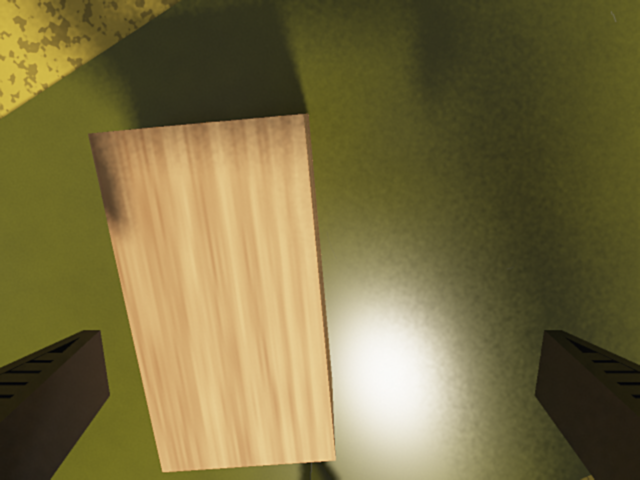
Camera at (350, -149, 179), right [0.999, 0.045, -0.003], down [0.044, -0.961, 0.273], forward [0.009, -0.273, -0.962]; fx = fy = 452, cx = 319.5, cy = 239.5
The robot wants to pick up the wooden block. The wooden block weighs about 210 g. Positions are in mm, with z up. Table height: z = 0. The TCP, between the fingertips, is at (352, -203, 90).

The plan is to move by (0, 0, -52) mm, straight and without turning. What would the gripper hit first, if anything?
The wooden block
